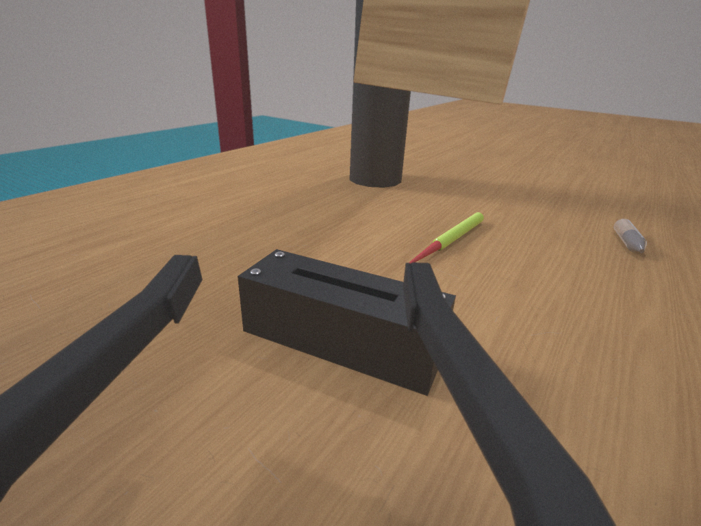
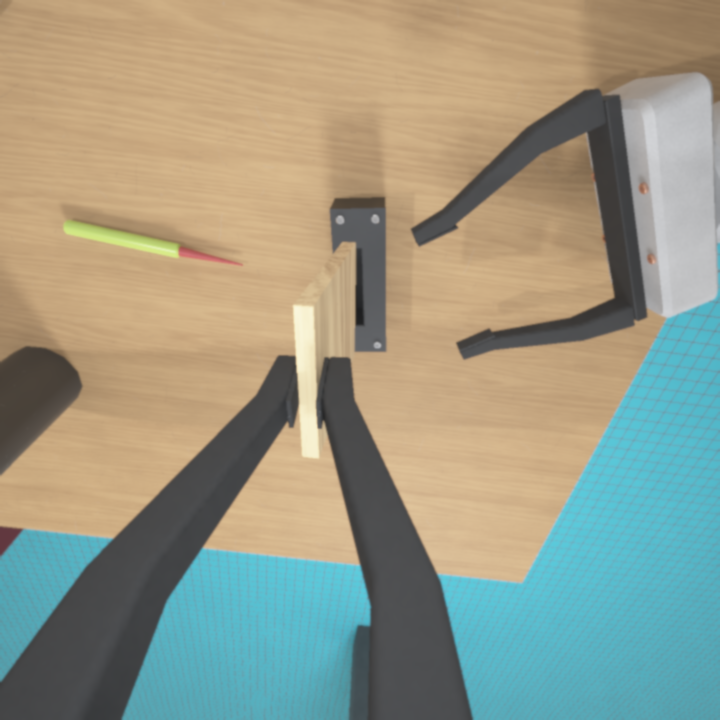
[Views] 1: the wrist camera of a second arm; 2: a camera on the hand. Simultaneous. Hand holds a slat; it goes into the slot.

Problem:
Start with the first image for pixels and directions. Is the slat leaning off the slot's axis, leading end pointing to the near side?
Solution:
Yes
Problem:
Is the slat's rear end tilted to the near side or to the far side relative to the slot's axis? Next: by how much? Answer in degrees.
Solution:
Far side, 4.3 deg
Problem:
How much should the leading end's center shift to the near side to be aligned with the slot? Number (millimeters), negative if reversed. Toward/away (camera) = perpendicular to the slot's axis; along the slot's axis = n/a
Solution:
-9.8
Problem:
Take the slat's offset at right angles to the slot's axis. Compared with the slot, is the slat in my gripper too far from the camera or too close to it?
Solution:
It's too close to the camera.
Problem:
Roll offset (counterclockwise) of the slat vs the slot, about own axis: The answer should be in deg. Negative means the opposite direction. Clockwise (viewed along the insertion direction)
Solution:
-2.7
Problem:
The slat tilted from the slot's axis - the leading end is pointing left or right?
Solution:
Left
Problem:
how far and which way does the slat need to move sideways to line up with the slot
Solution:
23.9 mm left
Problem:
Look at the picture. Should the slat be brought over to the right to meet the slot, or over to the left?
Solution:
left
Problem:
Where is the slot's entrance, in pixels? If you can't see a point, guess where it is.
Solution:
x=342, y=283
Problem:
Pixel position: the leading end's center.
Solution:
x=424, y=93
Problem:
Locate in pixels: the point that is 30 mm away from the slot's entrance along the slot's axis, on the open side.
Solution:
x=345, y=217
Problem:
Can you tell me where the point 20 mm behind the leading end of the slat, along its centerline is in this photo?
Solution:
x=438, y=19
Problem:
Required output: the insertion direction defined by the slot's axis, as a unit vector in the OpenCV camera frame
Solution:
[-0.04, 0.88, 0.47]
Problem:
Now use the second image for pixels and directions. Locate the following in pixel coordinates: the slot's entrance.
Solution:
x=358, y=289
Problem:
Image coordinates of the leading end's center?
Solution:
x=348, y=301
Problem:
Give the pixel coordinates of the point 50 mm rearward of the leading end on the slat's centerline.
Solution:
x=320, y=360
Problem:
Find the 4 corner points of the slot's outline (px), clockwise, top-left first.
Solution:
x=351, y=248, x=361, y=248, x=364, y=325, x=355, y=326
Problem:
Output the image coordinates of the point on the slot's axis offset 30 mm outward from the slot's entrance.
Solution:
x=355, y=311
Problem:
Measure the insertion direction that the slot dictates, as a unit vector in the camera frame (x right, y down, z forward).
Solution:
[0.03, -0.52, 0.85]
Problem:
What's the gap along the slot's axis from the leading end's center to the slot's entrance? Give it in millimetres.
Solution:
77.3 mm
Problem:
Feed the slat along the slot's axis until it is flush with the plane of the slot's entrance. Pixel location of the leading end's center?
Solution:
x=358, y=245
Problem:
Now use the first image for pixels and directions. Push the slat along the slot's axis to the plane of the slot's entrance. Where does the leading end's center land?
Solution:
x=399, y=300
